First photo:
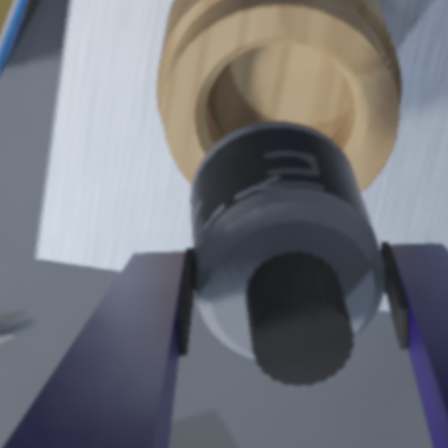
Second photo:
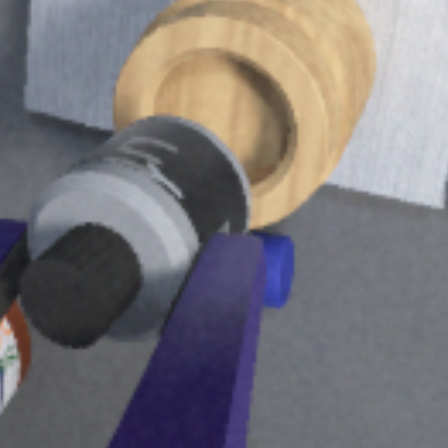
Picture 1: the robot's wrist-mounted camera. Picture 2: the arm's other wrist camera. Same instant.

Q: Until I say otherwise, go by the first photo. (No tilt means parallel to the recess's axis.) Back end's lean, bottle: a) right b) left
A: a

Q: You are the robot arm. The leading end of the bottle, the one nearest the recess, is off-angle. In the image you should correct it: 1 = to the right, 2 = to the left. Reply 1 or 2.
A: 1

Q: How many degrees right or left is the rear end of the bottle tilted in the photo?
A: 4° right.

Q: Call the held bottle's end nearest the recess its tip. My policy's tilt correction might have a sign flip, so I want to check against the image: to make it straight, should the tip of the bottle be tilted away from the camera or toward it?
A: The tip should be tilted away from the camera.

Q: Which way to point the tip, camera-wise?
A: Away from the camera.

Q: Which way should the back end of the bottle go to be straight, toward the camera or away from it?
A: Toward the camera, by 3°.

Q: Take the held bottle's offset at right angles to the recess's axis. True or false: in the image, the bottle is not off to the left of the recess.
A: False
